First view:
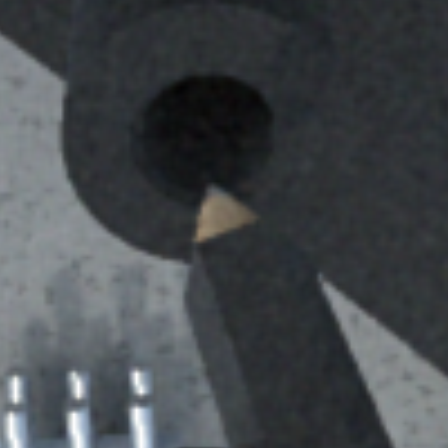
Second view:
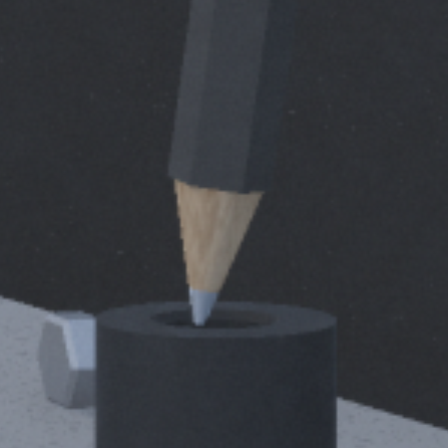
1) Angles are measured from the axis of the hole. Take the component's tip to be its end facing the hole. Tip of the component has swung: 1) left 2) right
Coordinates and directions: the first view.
1
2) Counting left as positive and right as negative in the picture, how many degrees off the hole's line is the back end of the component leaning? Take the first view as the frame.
-8°
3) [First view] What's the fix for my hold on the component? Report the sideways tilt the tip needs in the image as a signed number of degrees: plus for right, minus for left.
8°
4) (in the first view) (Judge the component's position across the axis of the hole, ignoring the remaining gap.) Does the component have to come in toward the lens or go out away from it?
in
